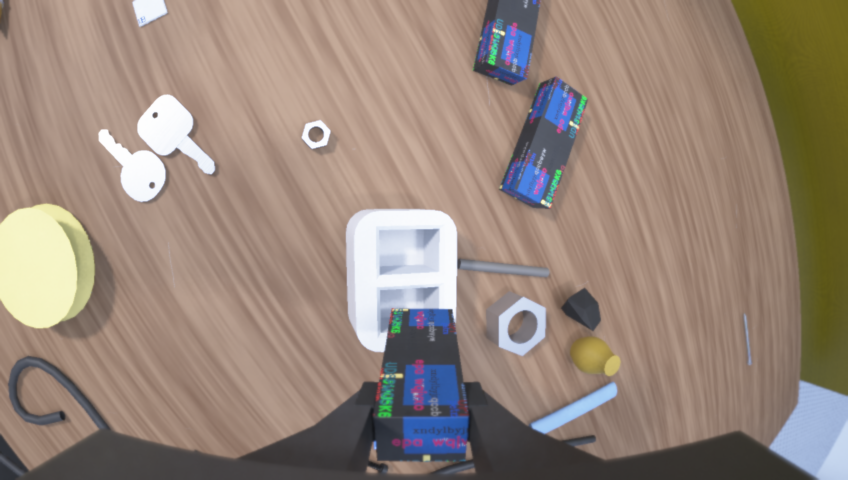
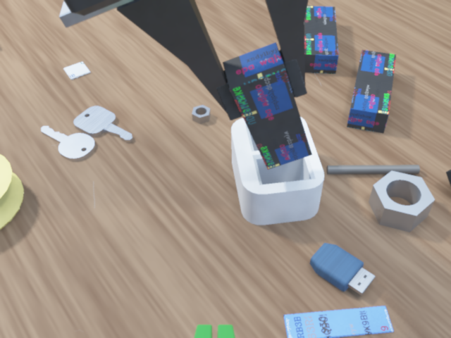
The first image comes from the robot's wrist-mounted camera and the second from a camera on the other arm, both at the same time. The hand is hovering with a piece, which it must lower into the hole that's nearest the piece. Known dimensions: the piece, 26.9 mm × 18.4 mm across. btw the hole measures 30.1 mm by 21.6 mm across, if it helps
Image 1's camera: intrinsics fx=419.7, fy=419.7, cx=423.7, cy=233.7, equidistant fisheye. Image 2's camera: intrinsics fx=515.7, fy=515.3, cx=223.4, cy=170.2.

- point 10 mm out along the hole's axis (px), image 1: [417, 316]
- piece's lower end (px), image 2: [286, 149]
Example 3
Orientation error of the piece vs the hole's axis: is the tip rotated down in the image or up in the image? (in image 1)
up
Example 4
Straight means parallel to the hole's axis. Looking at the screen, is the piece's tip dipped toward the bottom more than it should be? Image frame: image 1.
No
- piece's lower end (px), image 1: [422, 326]
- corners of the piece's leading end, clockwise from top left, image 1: [391, 307], [452, 308], [451, 344], [392, 344]
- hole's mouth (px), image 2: [283, 166]
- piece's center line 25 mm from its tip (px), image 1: [421, 354]
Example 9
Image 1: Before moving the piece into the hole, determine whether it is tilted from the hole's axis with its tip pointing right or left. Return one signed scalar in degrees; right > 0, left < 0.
18
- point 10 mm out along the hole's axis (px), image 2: [284, 155]
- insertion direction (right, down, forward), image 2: [0.03, 0.68, 0.74]
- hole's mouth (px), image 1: [411, 310]
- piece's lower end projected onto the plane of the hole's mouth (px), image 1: [411, 316]
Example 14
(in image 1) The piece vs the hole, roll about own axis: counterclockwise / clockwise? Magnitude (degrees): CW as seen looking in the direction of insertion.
2° counterclockwise
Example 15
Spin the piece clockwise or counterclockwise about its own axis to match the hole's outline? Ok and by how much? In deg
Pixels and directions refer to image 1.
2° clockwise
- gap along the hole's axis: 17 mm
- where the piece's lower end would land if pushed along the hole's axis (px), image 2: [284, 170]
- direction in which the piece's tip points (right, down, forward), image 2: [0.30, 0.49, 0.82]
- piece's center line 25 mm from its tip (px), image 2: [276, 126]
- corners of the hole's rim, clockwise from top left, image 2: [256, 156], [303, 151], [311, 176], [262, 182]
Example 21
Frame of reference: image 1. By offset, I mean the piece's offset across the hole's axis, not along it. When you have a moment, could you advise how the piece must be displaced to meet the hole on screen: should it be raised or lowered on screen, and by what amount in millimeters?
Raised, 3 mm
